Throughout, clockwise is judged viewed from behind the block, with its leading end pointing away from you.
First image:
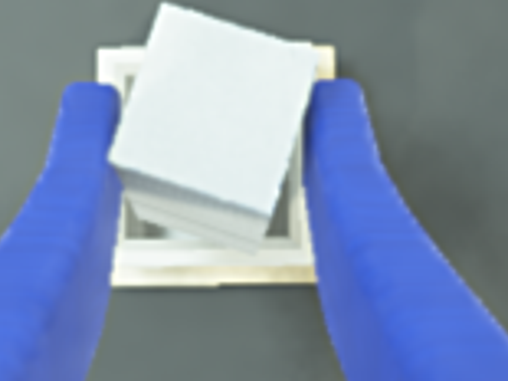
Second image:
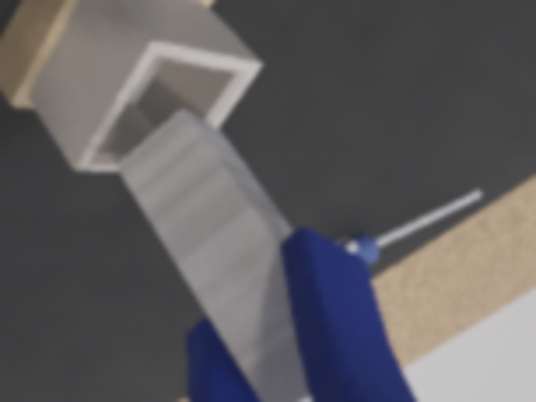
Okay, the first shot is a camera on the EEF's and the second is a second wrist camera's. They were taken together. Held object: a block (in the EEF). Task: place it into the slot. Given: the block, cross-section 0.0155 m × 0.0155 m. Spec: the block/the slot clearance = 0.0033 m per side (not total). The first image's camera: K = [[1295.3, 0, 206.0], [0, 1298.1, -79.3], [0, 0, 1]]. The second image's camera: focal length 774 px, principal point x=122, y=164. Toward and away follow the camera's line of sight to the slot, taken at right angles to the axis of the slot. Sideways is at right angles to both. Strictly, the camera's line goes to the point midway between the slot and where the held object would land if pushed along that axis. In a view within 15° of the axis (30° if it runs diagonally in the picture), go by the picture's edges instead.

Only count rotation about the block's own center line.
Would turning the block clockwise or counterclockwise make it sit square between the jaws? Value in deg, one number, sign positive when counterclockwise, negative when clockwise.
+19
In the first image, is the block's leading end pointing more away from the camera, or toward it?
Away
